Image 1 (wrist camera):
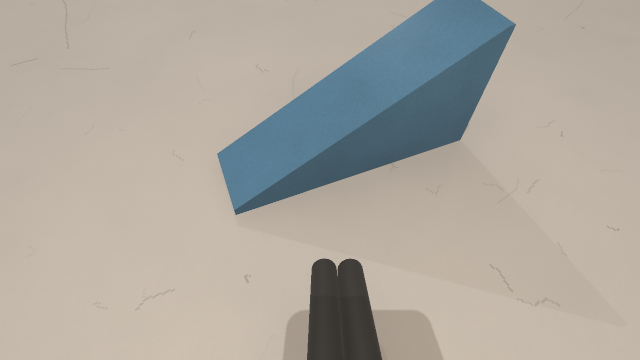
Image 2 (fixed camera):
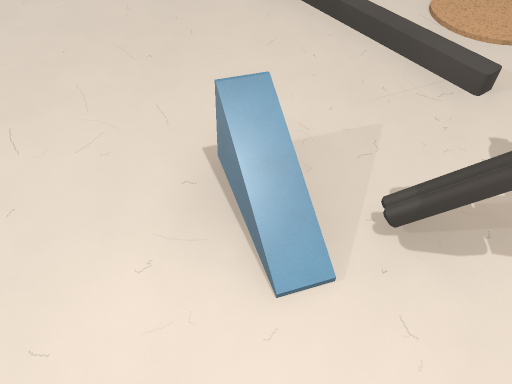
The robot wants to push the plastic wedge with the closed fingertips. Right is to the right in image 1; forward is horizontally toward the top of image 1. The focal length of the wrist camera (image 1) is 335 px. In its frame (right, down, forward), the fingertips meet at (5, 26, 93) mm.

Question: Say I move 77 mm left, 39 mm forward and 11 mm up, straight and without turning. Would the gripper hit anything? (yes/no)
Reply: no

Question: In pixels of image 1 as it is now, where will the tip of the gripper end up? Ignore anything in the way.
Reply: (93, 144)

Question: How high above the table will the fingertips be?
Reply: 20 mm

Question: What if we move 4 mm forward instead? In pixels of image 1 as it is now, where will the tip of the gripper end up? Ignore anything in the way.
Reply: (336, 260)

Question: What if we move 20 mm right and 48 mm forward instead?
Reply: (386, 147)
